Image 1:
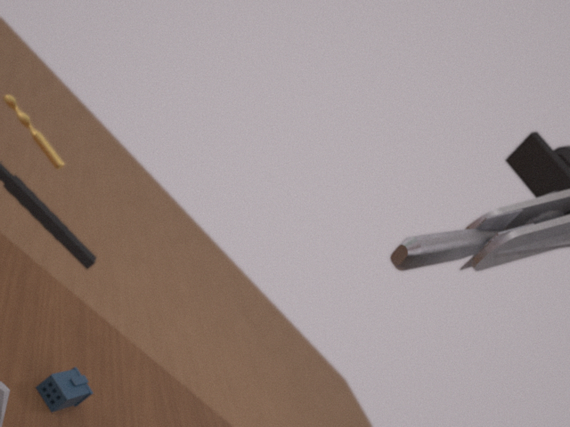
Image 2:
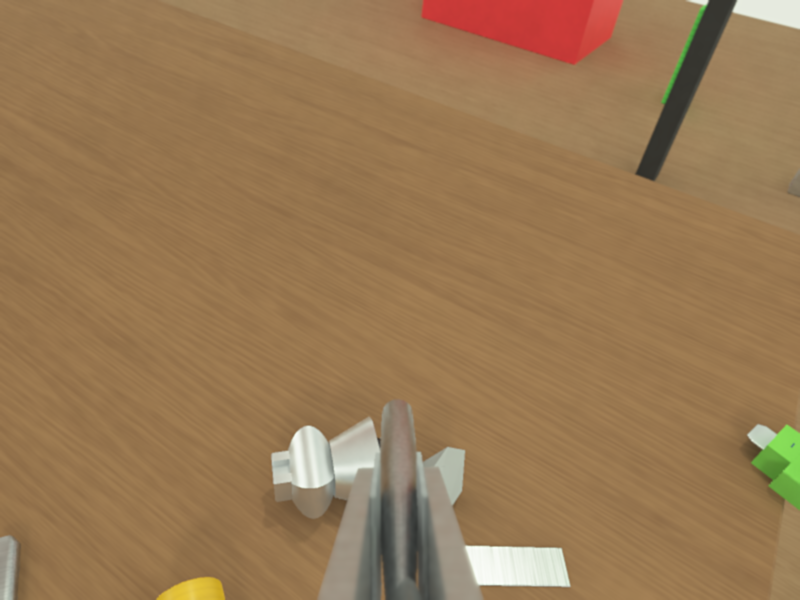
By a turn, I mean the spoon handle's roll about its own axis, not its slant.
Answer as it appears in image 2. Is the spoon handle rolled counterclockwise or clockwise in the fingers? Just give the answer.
Clockwise
